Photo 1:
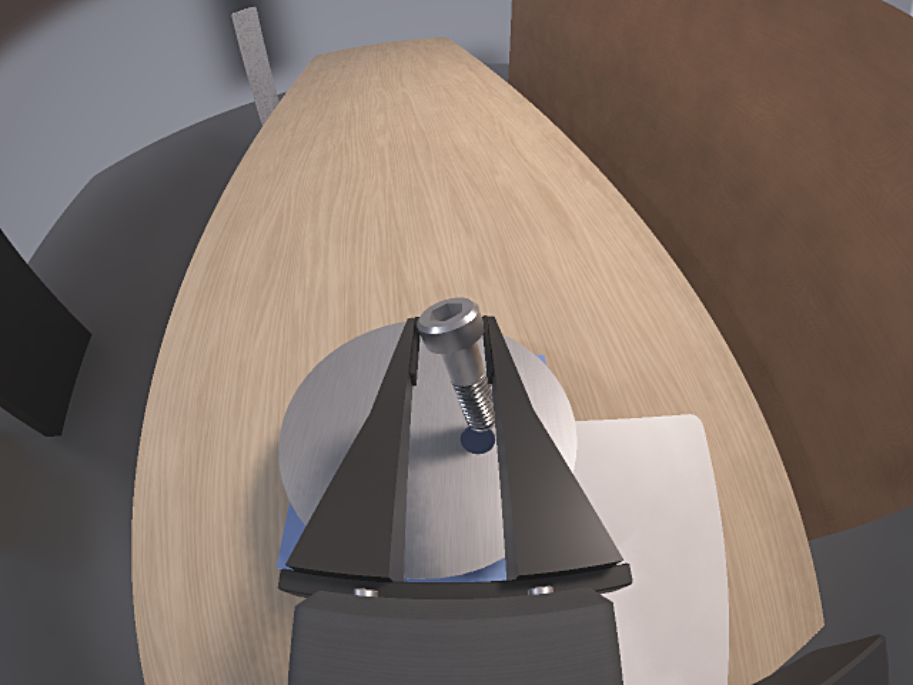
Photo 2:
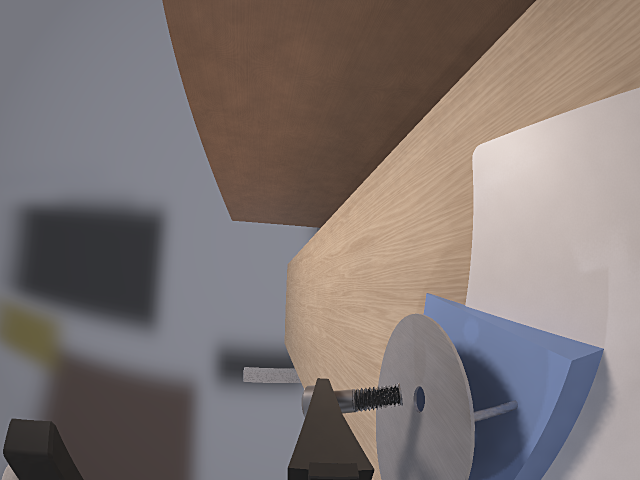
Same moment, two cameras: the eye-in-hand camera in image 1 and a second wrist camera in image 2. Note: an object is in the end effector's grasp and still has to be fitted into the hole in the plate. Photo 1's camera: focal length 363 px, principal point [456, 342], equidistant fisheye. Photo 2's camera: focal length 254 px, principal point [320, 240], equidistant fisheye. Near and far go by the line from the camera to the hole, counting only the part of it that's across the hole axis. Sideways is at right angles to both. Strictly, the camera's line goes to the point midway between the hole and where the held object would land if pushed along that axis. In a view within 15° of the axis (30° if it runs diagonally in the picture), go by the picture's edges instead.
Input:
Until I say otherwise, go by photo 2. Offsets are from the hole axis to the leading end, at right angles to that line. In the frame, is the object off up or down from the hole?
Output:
up
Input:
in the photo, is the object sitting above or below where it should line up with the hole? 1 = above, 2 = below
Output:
1
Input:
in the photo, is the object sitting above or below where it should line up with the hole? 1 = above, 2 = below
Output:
1
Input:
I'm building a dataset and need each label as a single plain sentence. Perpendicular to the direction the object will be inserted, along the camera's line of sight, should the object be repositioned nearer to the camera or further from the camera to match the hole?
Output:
It should be repositioned nearer to the camera.
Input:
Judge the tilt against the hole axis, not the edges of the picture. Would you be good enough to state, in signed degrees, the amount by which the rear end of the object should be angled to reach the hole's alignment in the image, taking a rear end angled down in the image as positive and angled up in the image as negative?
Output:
-6°
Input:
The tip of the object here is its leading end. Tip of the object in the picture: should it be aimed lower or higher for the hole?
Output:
lower
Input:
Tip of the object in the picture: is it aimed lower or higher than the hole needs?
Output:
higher
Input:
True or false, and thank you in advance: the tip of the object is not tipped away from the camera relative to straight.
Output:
True
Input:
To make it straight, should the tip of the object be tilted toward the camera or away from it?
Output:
The tip should be tilted 19° away from the camera.
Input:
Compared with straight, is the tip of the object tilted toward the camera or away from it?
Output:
The tip is tilted 19° toward the camera.
